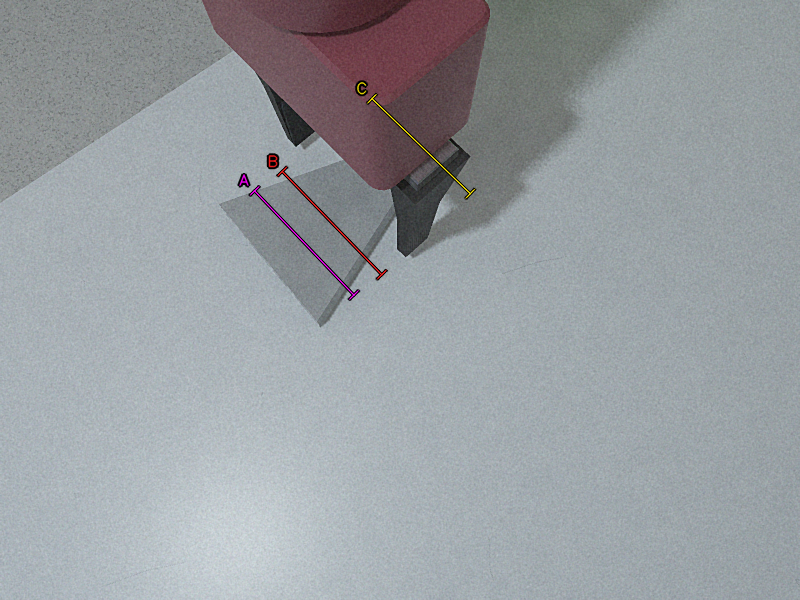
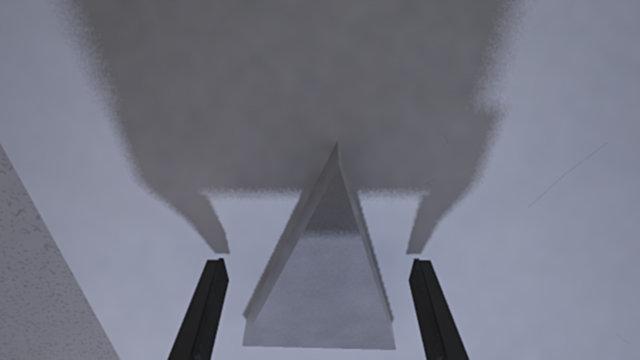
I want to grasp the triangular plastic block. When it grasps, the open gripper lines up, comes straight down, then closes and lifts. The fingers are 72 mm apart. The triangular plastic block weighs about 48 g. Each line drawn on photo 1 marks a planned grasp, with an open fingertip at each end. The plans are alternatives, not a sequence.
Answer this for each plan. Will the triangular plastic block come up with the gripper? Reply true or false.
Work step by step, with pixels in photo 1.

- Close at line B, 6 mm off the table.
Open fingertips: [282, 171] and [381, 274]
Way in: clear.
The fingers overlap it by 8 mm from their tips.
Width at the pads: 54 mm
Once gripped, the pads press on it about 20° from head-on.
Weight: about 48 g
Center of mass: [329, 218], 1 mm horizontally from the middle of where it's gripped
The pads can hold that.
Answer: true

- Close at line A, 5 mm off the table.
Open fingertips: [254, 190] and [353, 295]
Way in: clear.
The fingers overlap it by 9 mm from their tips.
Width at the pads: 64 mm
Once gripped, the pads press on it about 20° from head-on.
Weight: about 48 g
Center of mass: [329, 218], 17 mm horizontally from the middle of where it's gripped
The pads can hold that.
Answer: true
